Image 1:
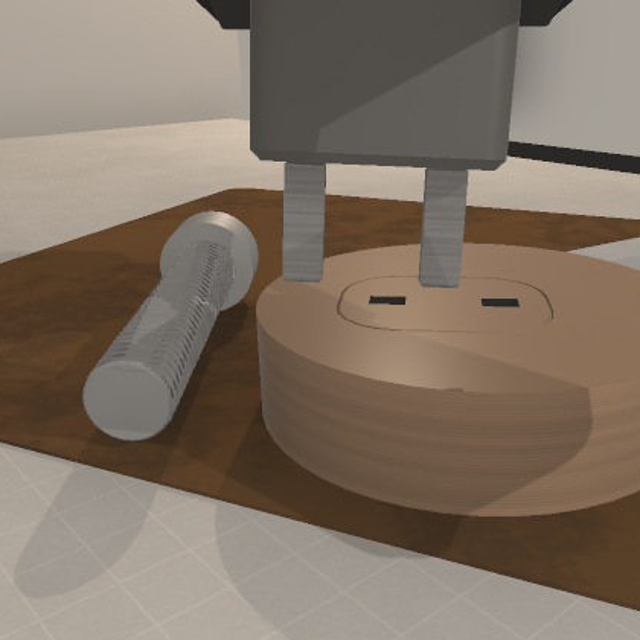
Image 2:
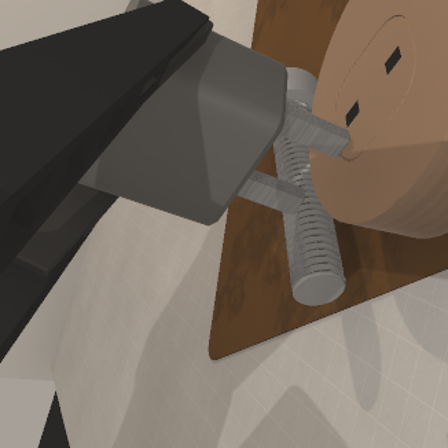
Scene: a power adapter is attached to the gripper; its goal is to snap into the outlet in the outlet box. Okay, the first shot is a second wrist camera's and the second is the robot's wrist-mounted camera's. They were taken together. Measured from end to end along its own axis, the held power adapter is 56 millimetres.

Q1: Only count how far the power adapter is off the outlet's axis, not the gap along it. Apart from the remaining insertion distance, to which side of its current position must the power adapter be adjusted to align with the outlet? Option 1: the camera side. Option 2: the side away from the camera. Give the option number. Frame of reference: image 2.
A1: 2
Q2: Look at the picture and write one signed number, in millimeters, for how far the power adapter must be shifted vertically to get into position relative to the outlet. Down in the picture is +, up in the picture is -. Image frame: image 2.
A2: -25.6 mm
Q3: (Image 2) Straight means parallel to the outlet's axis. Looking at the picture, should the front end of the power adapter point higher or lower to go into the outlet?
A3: higher
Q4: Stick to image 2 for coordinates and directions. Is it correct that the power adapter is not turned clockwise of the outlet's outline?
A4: Yes
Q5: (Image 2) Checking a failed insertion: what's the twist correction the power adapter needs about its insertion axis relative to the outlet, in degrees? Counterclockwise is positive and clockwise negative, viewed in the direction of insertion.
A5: -5°
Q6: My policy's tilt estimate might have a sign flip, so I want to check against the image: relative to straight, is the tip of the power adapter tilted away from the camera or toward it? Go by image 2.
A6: The tip is tilted toward the camera.
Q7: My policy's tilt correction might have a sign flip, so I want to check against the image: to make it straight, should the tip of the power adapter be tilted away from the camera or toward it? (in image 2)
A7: The tip should be tilted away from the camera.
